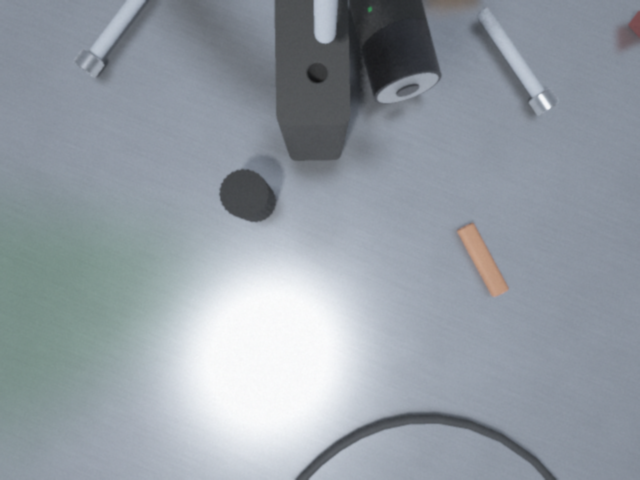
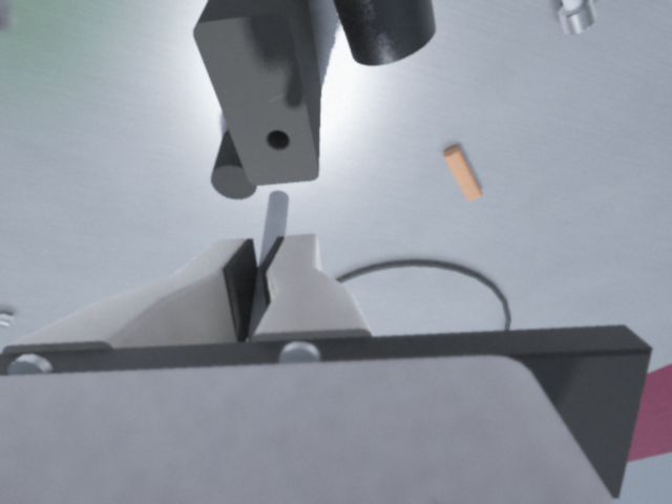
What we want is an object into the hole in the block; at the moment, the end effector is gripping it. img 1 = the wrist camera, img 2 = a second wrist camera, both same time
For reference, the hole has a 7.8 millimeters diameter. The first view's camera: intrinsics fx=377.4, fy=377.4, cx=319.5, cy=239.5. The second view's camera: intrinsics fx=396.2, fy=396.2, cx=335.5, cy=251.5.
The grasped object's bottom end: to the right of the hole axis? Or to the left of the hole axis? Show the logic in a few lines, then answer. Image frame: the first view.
Tip at [325, 34], hole at [317, 72]
Gap along the axis ≈ 27.0 mm
Pushed straight in, it lands at [324, 75]
Its miss has a component of 6.7 px right
Scale that way ≈ 2.66 px/mm
Offset = 6.7 / 2.66 = 2.5 mm
Answer: Right

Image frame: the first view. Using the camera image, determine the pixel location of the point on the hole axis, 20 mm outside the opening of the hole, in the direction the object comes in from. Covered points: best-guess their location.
[316, 43]

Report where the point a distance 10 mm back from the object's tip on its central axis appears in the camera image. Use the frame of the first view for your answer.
[325, 14]

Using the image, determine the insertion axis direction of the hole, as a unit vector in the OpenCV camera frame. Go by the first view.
[0.00, 0.02, 1.00]

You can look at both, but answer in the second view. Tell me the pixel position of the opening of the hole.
[278, 140]

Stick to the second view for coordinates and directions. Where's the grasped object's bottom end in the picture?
[279, 196]

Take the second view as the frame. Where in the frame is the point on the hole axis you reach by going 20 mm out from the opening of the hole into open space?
[272, 178]

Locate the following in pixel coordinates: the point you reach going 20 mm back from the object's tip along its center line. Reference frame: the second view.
[273, 246]

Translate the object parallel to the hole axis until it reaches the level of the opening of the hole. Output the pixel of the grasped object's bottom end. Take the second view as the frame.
[285, 142]

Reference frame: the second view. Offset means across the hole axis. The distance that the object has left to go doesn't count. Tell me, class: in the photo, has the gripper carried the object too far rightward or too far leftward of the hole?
It has carried it too far rightward.

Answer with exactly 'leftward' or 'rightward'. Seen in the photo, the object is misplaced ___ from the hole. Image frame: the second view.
rightward
